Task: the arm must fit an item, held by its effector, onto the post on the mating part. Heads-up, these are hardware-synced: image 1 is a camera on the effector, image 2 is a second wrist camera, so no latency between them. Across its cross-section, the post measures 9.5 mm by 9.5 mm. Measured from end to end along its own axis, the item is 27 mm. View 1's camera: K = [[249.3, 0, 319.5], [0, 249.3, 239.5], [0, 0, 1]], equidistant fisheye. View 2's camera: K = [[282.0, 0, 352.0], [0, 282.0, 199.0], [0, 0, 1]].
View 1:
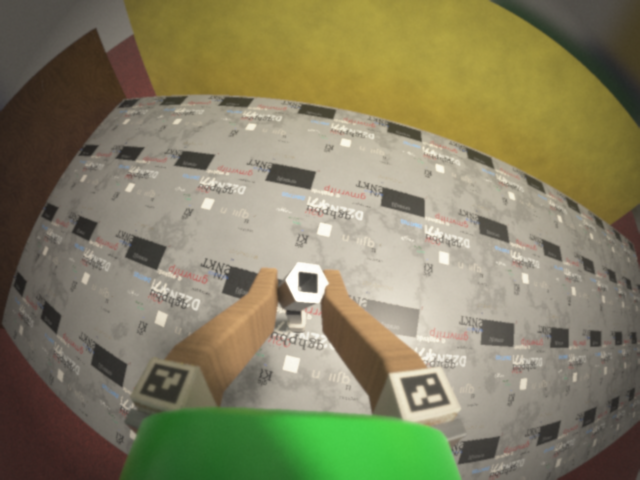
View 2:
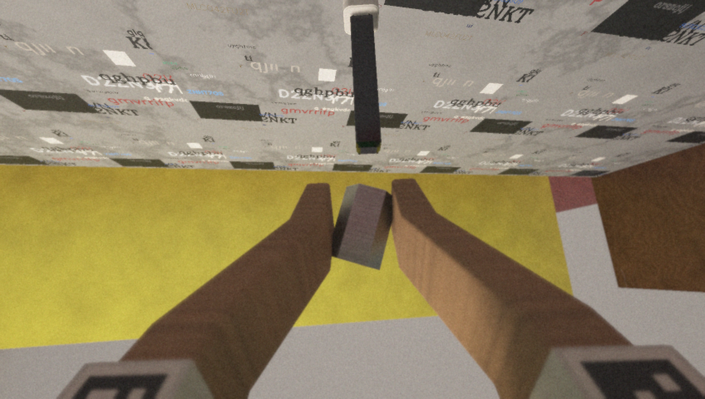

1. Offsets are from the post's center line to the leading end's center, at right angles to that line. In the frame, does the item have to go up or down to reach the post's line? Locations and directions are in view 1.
It has to go down in the frame.
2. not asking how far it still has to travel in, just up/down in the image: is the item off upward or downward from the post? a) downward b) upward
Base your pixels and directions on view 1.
b
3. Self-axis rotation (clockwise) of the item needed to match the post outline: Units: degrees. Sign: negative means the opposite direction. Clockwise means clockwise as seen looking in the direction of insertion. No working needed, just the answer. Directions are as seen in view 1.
0
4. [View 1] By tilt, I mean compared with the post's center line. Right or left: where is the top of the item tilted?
right
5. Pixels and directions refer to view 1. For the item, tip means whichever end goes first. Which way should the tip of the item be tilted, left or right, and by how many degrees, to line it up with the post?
Right, 18 degrees
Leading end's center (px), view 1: [291, 294]
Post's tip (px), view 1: [293, 306]
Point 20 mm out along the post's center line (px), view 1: [292, 300]
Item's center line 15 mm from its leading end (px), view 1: [300, 288]
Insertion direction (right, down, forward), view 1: [-0.06, 0.42, 0.90]
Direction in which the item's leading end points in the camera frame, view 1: [-0.37, 0.40, 0.84]
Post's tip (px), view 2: [368, 150]
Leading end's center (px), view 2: [371, 192]
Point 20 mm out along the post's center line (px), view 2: [371, 201]
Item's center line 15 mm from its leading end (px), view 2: [361, 230]
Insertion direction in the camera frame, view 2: [-0.04, -0.97, 0.23]
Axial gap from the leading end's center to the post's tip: 15 mm
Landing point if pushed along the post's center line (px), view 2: [369, 154]
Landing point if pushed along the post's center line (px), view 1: [293, 300]
